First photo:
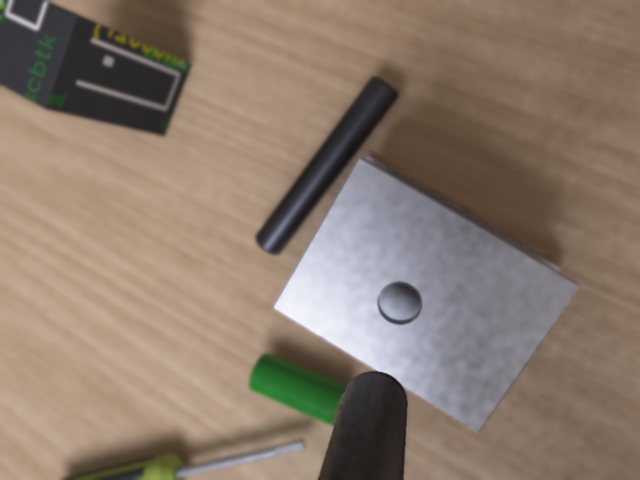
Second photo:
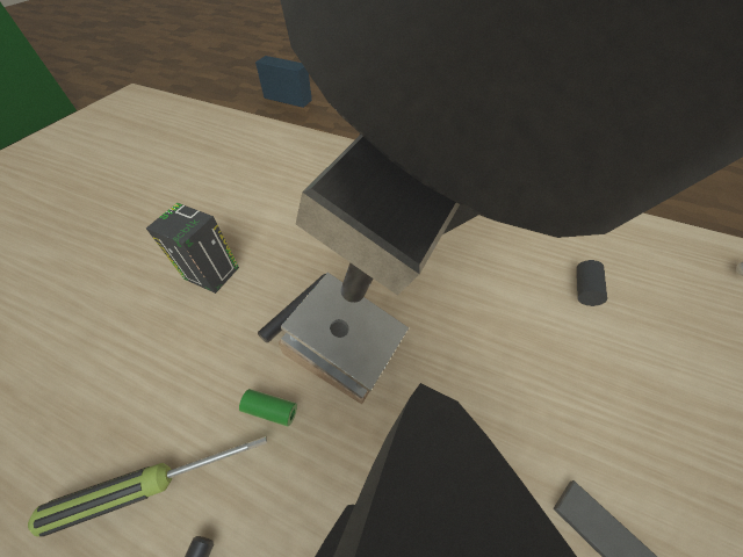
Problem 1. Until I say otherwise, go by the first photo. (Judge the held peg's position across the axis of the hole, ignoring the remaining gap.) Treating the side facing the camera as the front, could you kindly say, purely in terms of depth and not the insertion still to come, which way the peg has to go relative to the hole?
Toward the front
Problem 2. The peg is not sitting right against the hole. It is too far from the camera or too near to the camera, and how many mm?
Too far from the camera, by 3.1 mm.
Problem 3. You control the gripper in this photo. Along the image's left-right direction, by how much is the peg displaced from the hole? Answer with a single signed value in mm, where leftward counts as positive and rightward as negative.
+1.2 mm
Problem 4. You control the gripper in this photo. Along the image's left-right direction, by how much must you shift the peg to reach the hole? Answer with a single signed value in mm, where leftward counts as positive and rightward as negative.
-1.2 mm
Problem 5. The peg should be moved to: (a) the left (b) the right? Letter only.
b
